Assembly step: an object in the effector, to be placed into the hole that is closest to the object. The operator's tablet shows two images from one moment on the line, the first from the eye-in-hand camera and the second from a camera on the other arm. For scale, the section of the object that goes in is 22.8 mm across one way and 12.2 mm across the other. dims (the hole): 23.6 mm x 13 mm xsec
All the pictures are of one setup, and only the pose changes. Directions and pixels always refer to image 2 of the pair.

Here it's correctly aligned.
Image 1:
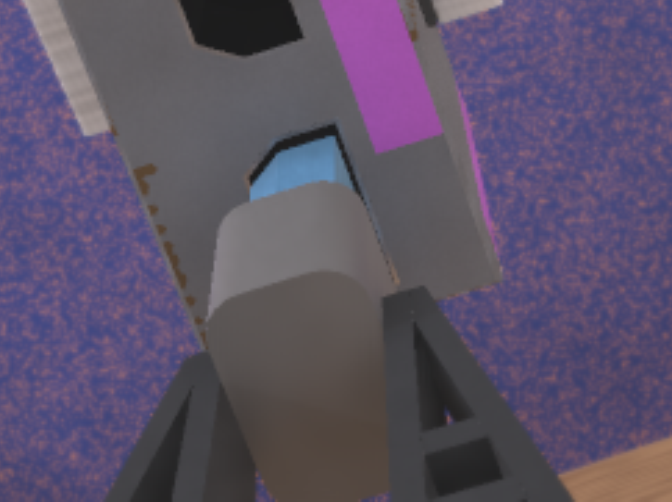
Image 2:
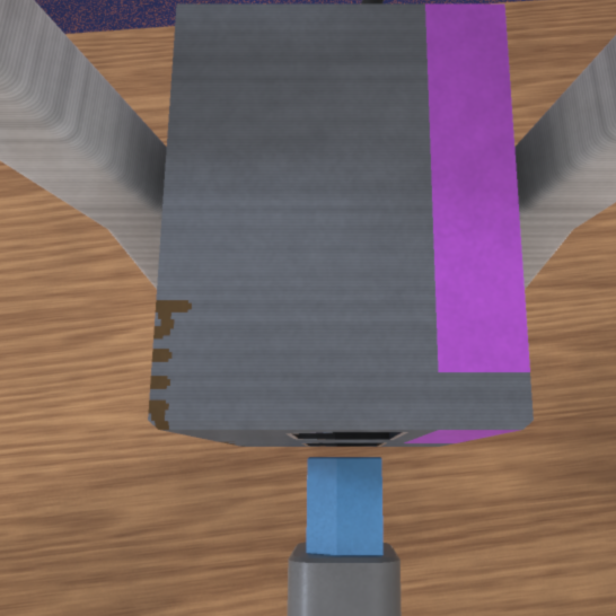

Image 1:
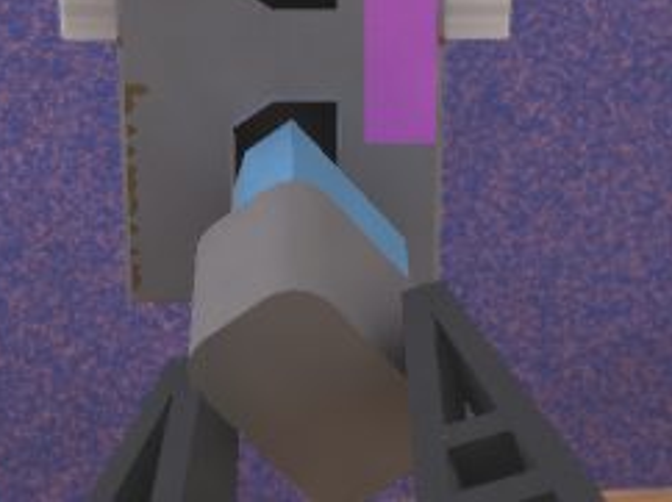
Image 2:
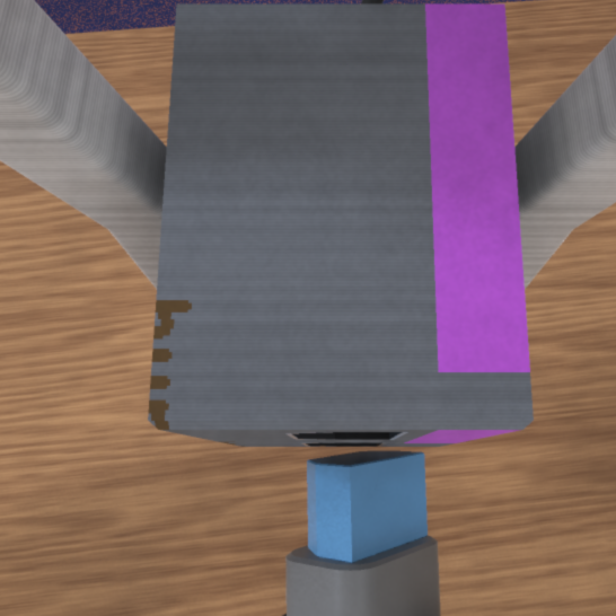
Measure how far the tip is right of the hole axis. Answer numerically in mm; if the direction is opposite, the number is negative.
3.2
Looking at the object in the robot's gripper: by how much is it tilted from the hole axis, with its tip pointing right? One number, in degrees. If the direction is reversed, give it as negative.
-1.3
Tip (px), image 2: (361, 456)
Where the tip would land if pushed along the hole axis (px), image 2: (361, 444)
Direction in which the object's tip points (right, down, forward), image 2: [-0.02, -0.99, 0.14]
